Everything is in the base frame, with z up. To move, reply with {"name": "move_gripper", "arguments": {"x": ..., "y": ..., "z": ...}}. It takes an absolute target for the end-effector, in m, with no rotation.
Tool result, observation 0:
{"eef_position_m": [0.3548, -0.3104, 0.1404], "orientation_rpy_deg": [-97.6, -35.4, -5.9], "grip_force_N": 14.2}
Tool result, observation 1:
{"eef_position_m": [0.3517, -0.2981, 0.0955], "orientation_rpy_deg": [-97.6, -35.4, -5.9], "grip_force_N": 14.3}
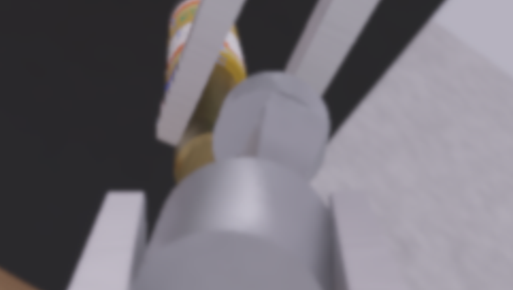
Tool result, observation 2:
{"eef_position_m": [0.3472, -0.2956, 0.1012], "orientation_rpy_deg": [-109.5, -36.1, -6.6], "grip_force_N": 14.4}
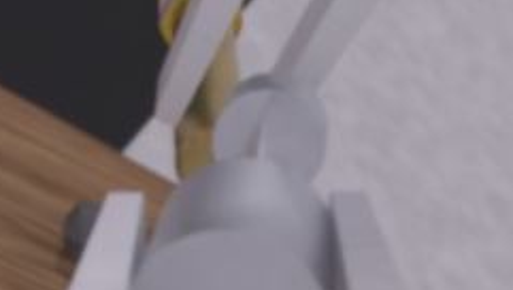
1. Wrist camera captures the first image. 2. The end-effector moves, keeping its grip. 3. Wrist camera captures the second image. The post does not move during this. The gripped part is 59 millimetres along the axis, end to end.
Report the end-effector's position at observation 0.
[0.3548, -0.3104, 0.1404]

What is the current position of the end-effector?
[0.3472, -0.2956, 0.1012]
